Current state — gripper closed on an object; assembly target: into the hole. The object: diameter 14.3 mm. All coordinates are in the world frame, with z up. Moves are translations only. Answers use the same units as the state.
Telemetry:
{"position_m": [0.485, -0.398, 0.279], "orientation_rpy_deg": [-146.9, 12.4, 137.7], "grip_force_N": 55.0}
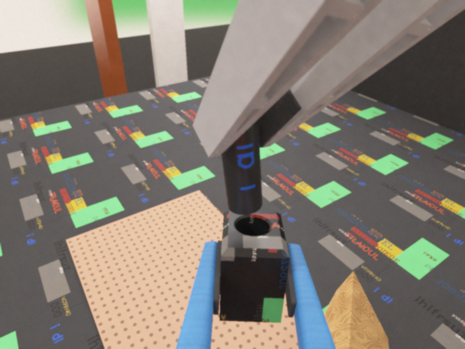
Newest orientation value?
[-146.9, 12.4, 137.7]
